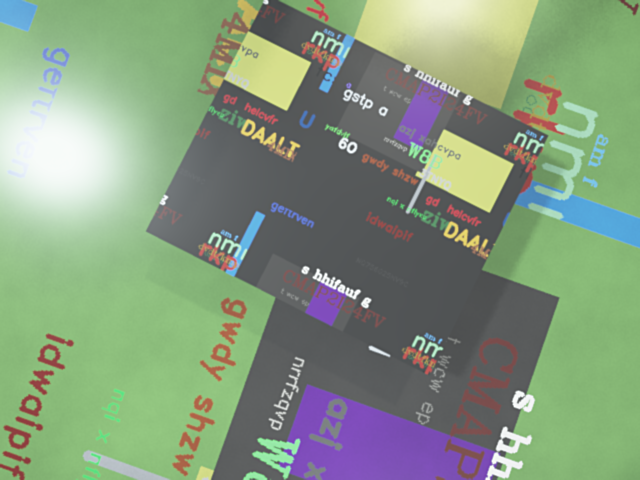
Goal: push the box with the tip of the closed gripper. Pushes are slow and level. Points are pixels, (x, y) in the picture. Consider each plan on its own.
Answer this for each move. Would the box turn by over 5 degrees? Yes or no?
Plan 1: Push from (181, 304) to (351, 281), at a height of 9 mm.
Yes
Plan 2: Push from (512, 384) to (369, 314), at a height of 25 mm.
Yes
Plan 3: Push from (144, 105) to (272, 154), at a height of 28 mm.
No
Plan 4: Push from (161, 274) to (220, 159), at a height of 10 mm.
Yes
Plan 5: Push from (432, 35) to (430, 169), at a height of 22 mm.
Yes
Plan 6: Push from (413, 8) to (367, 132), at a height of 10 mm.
No
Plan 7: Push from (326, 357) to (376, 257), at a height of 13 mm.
Yes
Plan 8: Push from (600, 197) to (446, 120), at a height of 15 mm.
Yes
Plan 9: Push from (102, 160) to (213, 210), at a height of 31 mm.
Yes
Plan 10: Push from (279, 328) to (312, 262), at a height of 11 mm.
No
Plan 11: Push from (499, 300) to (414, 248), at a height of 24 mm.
No
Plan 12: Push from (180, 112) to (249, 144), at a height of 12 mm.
No
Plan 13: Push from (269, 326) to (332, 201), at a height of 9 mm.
No
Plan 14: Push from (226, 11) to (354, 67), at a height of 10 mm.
Yes
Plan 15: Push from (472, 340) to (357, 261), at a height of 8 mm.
Yes
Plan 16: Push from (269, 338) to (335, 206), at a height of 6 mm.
No
